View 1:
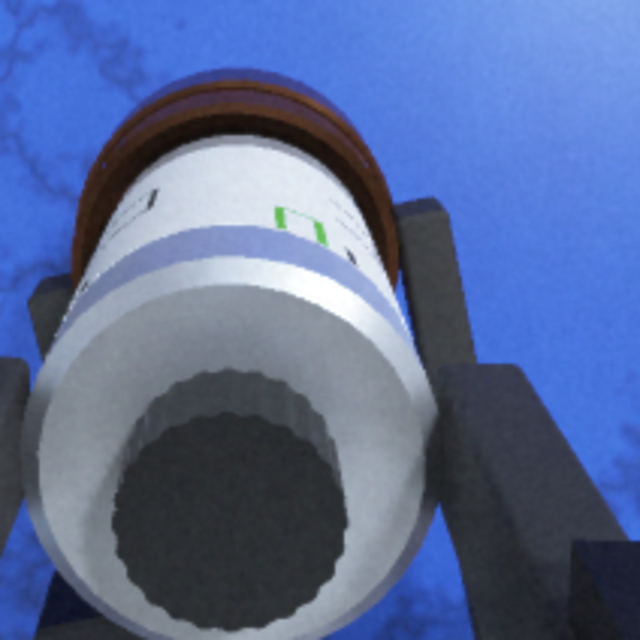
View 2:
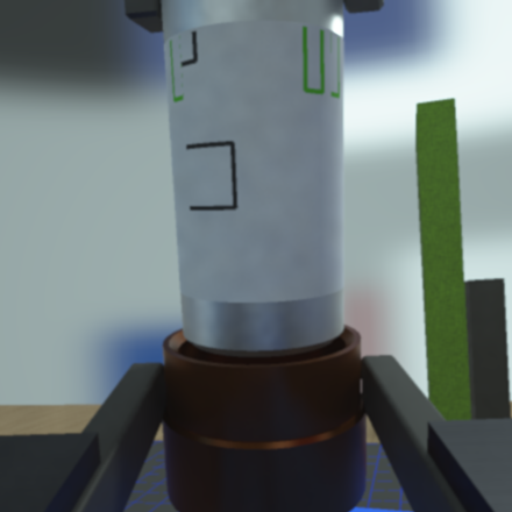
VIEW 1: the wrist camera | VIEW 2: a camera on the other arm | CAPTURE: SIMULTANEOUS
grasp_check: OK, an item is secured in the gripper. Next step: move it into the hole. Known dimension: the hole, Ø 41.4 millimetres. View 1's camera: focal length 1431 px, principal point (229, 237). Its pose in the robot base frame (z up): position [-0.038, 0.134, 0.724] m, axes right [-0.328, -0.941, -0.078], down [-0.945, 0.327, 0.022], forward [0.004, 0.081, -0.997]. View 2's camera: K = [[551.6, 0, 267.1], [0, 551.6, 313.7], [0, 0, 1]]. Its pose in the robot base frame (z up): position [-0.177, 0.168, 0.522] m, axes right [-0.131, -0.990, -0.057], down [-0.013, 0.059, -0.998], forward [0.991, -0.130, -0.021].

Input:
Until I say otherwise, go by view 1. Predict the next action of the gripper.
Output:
It's lined up and straight, so slide it straight in.
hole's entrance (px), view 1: (234, 265)
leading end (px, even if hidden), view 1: (237, 264)
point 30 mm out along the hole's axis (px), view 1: (232, 319)
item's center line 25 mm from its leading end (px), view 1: (236, 307)
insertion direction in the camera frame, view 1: [0.01, -0.21, 0.98]
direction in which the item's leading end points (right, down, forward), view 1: [0.01, -0.21, 0.98]
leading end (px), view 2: (263, 335)
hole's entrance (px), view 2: (261, 336)
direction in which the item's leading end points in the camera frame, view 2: [0.03, 0.98, 0.22]
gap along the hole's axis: 0.2 mm
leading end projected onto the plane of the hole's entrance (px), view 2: (263, 336)
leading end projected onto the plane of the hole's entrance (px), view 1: (237, 264)

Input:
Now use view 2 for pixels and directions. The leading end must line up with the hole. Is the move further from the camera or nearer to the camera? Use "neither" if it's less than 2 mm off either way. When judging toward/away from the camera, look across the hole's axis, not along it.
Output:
neither
